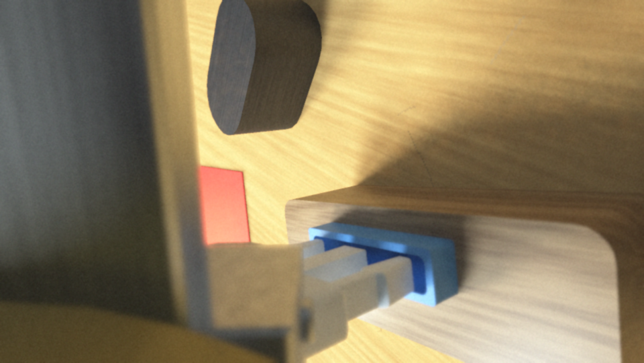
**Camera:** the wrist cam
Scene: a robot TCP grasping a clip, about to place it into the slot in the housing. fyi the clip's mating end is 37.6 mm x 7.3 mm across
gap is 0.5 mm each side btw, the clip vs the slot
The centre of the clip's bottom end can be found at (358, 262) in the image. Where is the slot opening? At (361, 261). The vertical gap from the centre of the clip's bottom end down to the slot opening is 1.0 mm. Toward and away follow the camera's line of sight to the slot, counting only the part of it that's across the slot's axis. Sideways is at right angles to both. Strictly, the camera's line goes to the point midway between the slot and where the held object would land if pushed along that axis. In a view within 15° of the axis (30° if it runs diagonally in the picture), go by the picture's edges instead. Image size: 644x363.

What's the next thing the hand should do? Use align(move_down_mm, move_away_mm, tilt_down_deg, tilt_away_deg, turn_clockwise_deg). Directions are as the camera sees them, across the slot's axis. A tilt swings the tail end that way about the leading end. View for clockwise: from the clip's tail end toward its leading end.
align(0.1, -0.1, 0, 0, 0)

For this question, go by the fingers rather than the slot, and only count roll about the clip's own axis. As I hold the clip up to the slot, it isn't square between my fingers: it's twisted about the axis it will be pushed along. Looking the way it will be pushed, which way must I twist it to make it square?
Clockwise

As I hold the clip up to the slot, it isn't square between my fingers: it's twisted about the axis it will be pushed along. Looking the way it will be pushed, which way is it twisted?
Counterclockwise
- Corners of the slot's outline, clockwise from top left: (312, 234), (423, 257), (427, 296), (316, 264)
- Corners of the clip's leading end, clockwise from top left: (314, 238), (410, 258), (414, 292), (318, 264)
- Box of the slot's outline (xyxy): [312, 234, 427, 296]
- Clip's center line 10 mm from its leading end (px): (324, 274)
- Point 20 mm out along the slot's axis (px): (291, 286)
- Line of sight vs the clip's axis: 53°
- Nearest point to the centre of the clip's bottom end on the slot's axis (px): (358, 262)
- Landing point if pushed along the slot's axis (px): (361, 260)
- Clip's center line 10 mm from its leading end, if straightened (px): (324, 274)
